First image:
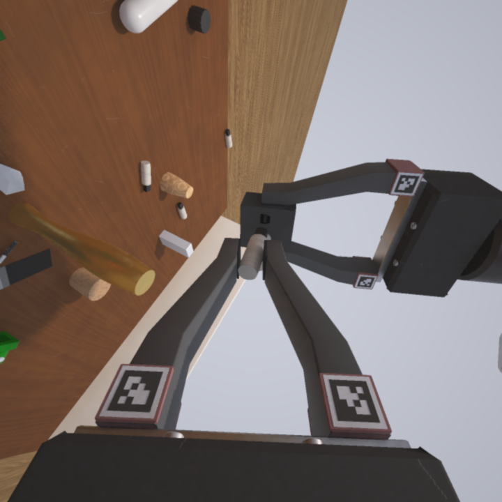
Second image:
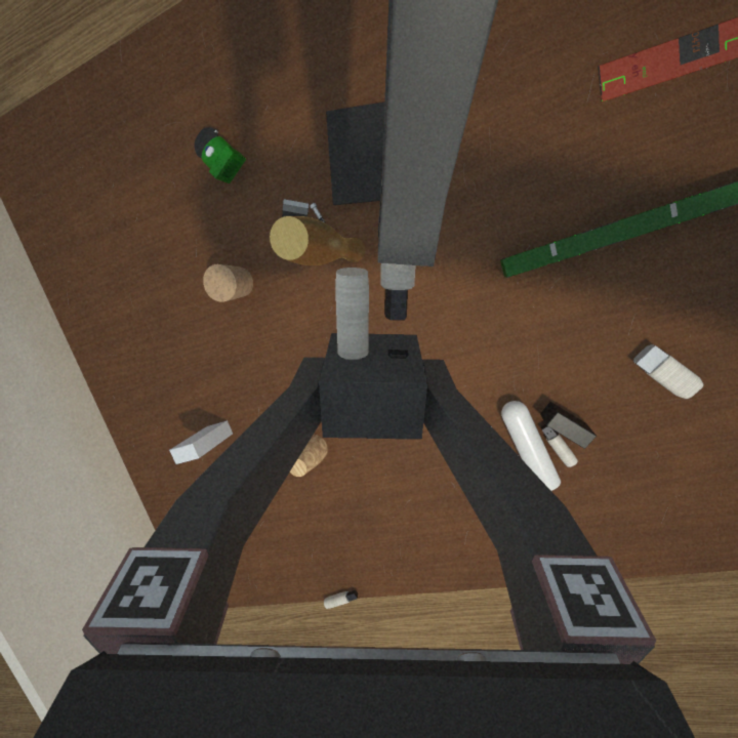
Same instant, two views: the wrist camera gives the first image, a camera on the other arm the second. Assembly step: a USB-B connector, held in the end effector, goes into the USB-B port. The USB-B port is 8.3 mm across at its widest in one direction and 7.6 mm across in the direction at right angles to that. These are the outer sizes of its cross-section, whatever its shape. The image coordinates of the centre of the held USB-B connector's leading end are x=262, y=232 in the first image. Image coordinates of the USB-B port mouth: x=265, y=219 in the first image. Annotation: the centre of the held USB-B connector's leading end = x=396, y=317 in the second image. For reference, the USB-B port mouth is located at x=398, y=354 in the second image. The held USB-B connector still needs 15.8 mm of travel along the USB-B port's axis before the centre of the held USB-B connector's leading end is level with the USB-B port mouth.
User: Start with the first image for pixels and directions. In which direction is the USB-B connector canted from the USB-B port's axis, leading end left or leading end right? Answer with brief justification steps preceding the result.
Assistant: Leading end at x=262, y=232
30 mm back along its center line: x=253, y=257
If it were straight, that would be at x=256, y=257
The difference has a component of 3.0 px left
At about 1.6 px/mm, that's 3.0 / 1.6 = 1.9 mm
Its tail end leans asin(1.9 / 30) = 4° that way, so its leading end points right
=> Right

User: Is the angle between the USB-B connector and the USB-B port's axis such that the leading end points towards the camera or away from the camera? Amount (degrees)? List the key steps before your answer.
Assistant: If it were straight, the USB-B connector would be seen about 33° from end-on
It's seen about 34° from end-on
Its tail end leans 34 - 33 = 1° away from the camera, so its leading end points towards the camera
=> Towards, 1 degree
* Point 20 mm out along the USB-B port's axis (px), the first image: x=261, y=233
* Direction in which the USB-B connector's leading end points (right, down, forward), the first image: [0.22, -0.59, 0.78]
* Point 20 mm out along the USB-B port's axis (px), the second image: x=400, y=306
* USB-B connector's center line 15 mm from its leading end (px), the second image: x=397, y=277
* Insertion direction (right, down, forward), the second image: [-0.01, 0.87, 0.50]
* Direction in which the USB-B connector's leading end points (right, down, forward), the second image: [-0.01, 0.90, 0.44]
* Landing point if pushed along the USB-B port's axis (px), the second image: x=394, y=354
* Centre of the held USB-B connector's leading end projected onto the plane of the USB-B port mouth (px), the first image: x=265, y=221
